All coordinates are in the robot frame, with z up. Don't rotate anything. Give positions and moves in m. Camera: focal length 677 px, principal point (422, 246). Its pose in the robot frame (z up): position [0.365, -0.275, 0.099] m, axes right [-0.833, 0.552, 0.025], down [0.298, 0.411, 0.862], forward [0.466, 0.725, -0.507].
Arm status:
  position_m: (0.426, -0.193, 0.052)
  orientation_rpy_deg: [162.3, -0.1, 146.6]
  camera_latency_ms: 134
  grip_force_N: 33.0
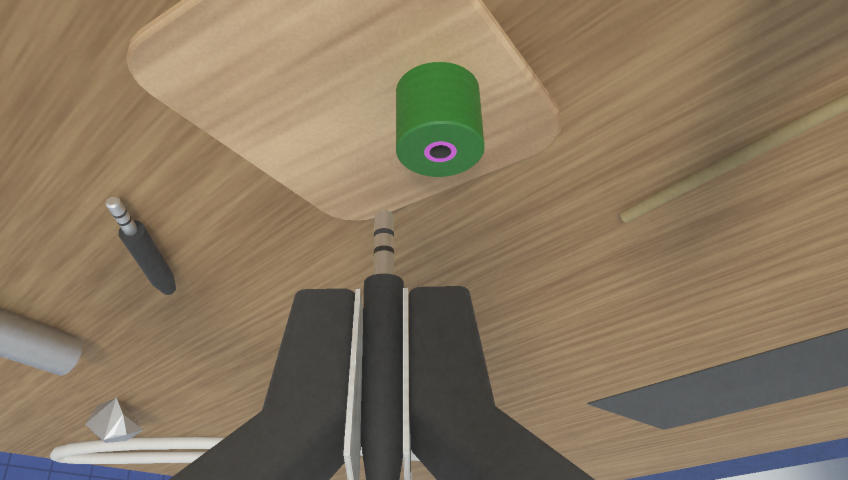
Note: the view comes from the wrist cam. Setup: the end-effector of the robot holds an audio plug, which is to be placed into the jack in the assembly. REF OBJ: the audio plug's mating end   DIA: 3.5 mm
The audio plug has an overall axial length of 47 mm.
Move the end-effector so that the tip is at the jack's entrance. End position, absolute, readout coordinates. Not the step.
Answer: (0.417, -0.187, 0.038)
